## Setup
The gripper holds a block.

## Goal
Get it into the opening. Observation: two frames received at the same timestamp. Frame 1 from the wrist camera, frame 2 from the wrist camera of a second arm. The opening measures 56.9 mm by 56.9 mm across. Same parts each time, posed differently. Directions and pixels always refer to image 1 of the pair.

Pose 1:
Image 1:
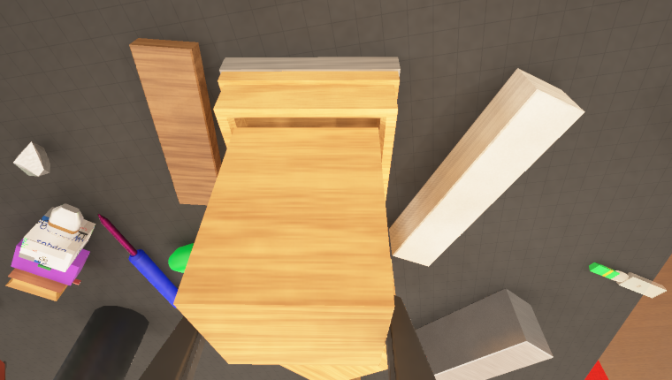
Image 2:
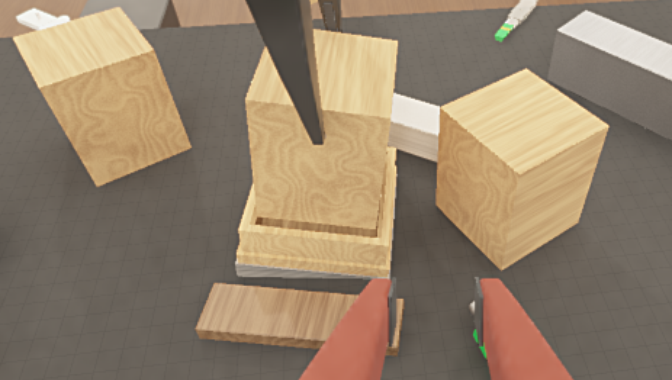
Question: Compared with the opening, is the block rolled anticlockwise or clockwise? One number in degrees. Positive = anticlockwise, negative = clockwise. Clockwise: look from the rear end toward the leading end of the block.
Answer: 0

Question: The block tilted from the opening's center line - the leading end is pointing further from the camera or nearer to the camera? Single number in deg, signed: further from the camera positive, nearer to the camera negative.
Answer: 0

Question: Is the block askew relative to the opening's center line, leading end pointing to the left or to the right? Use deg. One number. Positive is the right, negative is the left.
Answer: 0

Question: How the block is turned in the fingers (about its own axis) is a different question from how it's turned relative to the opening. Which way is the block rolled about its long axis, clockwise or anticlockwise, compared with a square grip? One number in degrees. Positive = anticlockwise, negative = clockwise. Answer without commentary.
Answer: 0

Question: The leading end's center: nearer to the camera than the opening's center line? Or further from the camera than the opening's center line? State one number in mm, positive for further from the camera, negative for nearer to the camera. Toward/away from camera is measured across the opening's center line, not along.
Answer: 0.0

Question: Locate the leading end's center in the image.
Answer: (311, 175)

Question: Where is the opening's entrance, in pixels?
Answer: (311, 171)

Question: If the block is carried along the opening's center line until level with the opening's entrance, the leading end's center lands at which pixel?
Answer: (311, 171)

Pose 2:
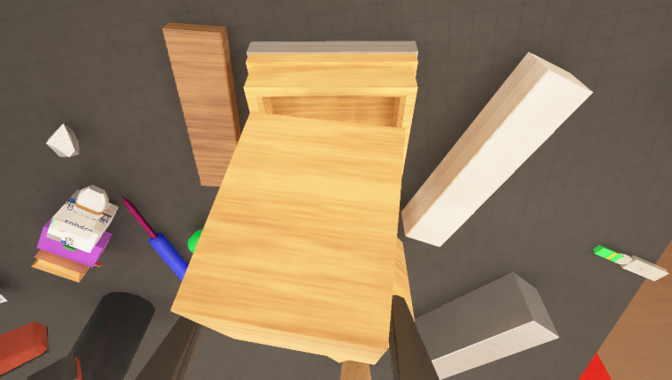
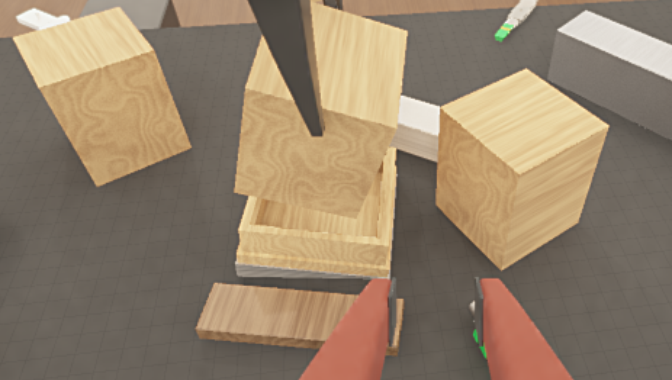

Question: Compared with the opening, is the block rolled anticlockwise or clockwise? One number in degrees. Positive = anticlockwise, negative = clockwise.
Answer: 0

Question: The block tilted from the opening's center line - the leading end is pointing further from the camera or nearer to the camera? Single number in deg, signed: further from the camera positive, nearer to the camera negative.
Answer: -11

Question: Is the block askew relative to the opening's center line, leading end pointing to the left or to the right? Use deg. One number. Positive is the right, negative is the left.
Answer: 8

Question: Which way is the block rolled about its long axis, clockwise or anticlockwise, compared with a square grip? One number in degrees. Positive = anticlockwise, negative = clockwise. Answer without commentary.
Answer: 1

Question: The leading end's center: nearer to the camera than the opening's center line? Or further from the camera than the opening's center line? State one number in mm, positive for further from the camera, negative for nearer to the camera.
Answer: -8.8

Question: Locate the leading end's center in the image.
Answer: (330, 163)

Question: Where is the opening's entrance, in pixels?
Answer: (332, 150)

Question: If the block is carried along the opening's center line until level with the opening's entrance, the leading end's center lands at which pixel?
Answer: (331, 136)

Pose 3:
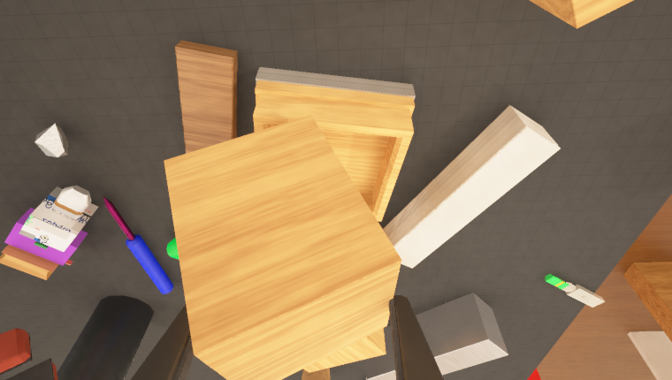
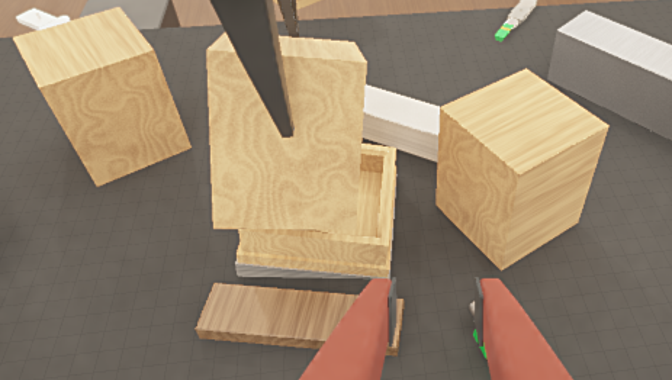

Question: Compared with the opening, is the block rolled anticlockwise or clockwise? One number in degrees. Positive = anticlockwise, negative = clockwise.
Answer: 9

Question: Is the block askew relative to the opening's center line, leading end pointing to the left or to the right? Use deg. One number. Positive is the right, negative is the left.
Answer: -25

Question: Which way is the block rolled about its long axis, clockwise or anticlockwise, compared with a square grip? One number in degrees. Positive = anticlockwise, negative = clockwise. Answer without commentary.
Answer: 1

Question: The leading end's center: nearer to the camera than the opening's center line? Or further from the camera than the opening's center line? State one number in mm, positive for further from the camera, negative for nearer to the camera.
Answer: -10.2

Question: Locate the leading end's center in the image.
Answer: (257, 183)

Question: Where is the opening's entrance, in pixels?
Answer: (327, 176)

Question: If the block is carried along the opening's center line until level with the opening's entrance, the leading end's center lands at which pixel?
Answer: (264, 153)

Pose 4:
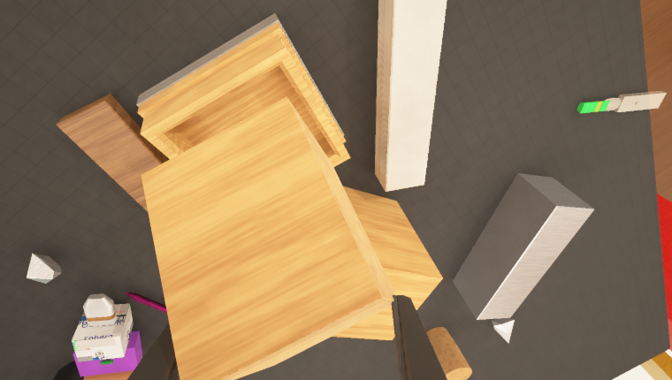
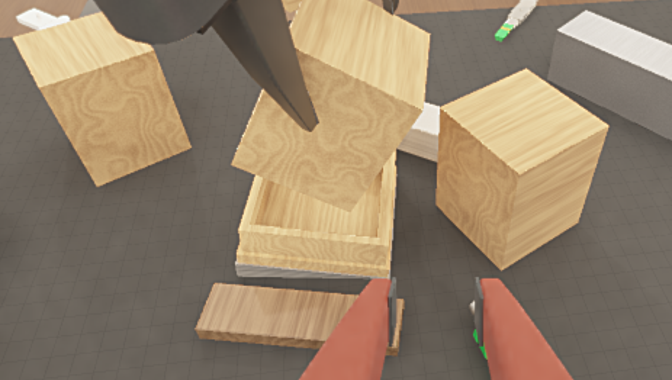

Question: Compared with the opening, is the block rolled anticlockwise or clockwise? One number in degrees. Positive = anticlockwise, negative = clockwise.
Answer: -2

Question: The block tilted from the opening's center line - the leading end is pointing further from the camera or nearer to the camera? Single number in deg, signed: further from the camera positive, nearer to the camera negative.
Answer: -19

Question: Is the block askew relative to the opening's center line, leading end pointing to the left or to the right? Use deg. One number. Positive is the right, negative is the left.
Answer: -8

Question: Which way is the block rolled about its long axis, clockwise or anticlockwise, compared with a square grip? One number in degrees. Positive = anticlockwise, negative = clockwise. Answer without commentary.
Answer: 14

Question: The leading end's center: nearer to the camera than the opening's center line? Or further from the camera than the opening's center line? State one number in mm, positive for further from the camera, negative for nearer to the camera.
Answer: -8.5

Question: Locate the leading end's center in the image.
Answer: (251, 166)

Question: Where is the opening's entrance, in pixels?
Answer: (259, 147)

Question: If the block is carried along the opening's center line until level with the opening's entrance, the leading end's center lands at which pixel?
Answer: (246, 133)

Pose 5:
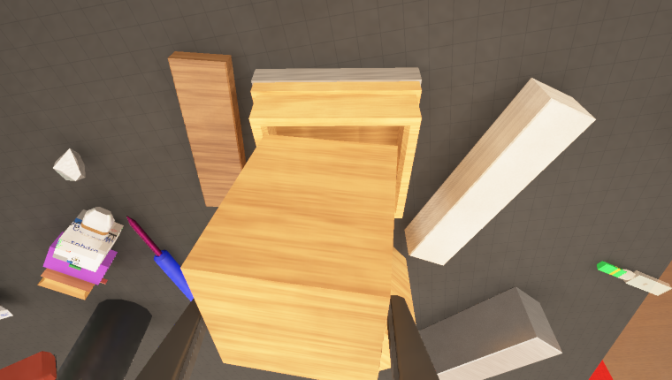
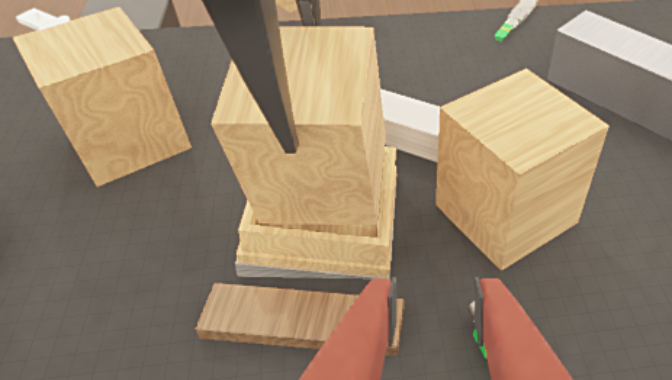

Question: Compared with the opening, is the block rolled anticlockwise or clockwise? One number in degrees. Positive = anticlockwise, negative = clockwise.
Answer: 0

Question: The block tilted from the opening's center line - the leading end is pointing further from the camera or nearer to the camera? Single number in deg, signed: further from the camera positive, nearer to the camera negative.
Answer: 9

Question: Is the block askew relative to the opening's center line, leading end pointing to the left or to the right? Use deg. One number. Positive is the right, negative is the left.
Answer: 8

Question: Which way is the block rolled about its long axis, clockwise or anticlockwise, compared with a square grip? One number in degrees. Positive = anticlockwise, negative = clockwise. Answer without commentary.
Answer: -1

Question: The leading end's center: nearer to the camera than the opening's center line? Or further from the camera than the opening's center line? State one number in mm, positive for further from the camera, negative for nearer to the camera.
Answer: 0.8

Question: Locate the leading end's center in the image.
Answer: (330, 190)

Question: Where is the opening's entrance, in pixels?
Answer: (337, 175)

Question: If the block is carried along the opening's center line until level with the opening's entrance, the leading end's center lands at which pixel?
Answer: (331, 176)

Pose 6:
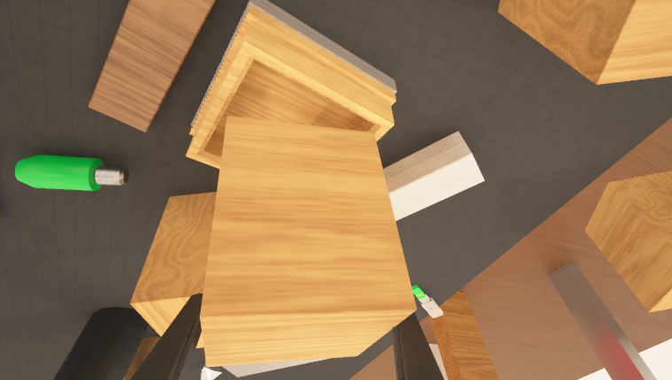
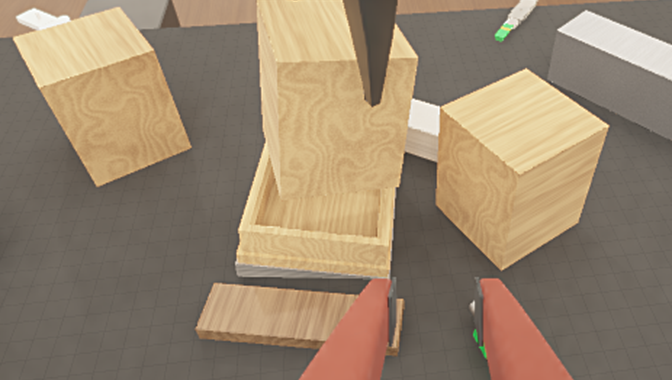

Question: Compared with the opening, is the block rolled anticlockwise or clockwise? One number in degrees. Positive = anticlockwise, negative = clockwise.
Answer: 20

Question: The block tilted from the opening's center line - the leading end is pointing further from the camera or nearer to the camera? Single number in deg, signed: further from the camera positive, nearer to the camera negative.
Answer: -2

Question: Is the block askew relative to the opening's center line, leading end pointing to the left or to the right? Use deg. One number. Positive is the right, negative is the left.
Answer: -6

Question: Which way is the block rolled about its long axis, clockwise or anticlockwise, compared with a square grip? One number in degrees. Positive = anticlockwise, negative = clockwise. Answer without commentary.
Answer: -16

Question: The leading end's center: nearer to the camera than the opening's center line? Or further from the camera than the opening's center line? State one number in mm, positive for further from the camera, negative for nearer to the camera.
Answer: 3.0

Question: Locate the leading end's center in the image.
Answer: (293, 170)

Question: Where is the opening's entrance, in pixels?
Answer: (286, 141)

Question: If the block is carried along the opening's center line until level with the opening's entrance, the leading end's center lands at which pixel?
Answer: (295, 146)
